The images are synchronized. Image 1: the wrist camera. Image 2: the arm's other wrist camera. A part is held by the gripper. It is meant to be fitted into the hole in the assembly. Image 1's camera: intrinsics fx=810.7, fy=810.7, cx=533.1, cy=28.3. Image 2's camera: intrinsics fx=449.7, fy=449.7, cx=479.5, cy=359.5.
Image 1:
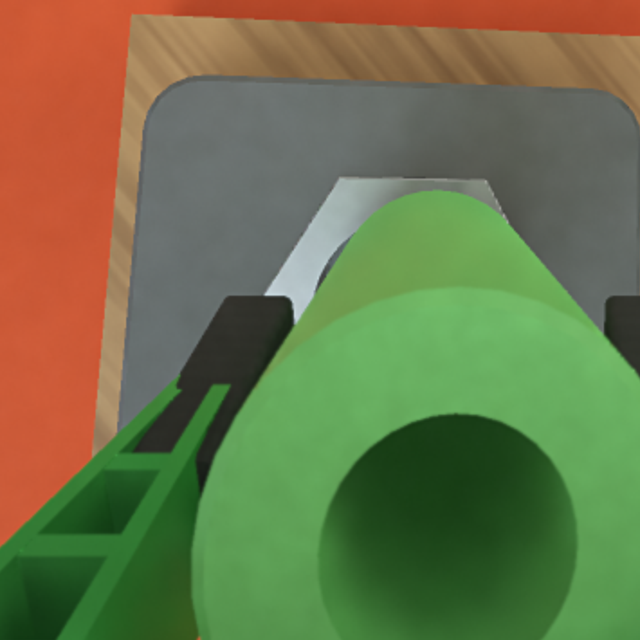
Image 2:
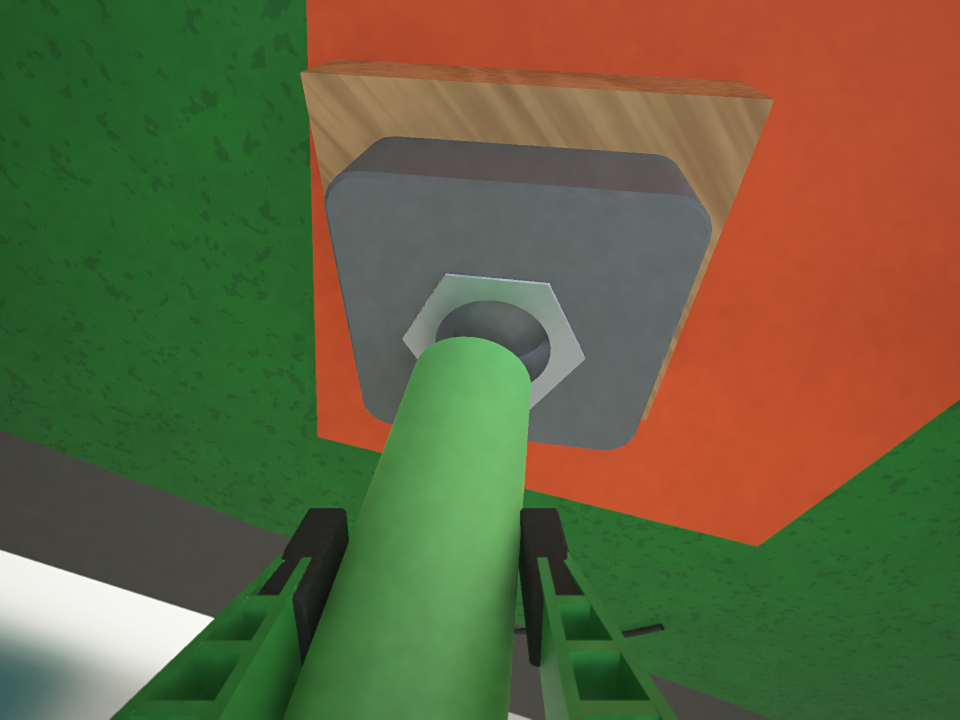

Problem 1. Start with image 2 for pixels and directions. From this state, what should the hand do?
Shift the part 0.0044 m to the right and 0.0066 m toward the viewer. Then slide it straight in.
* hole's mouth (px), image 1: (407, 309)
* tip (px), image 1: (434, 289)
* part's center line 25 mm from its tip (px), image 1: (436, 320)
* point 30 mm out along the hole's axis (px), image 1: (403, 349)
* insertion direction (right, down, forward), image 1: [-0.13, 0.12, 0.98]
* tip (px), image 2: (471, 383)
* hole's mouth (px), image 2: (492, 349)
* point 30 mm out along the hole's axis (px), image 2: (480, 416)
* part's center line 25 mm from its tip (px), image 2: (458, 444)
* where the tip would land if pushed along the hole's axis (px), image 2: (476, 361)
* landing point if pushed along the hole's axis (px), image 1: (433, 279)

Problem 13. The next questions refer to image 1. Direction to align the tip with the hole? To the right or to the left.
left

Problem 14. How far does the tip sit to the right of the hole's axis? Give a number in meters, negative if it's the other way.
0.0053
